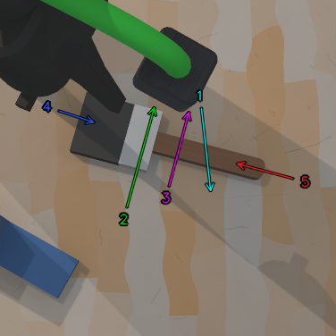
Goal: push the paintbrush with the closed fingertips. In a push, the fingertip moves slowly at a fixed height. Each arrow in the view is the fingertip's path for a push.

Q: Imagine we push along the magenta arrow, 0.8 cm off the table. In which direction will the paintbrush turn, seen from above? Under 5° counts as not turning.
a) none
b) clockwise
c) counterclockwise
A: c
